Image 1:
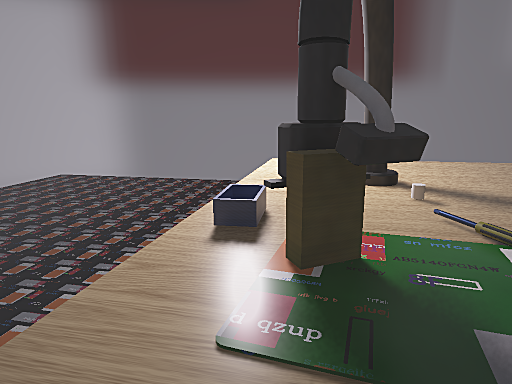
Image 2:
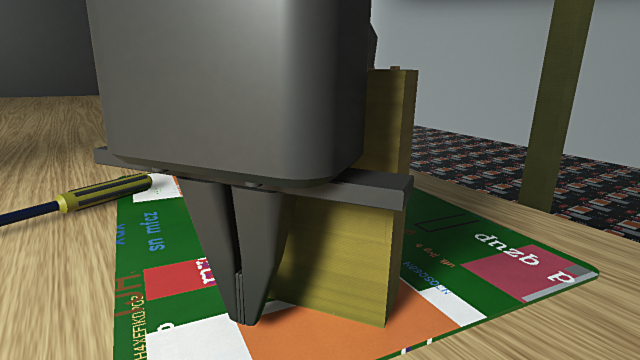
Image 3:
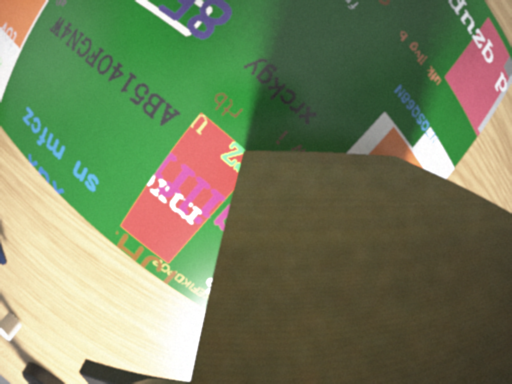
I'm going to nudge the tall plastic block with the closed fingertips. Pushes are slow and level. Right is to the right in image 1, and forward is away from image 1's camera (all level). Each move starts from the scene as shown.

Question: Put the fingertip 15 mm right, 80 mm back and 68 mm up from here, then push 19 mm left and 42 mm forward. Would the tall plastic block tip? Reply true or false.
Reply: true

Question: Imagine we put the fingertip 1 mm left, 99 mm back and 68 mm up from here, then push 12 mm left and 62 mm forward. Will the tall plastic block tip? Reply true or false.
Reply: true

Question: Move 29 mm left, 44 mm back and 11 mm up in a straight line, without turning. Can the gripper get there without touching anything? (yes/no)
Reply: no
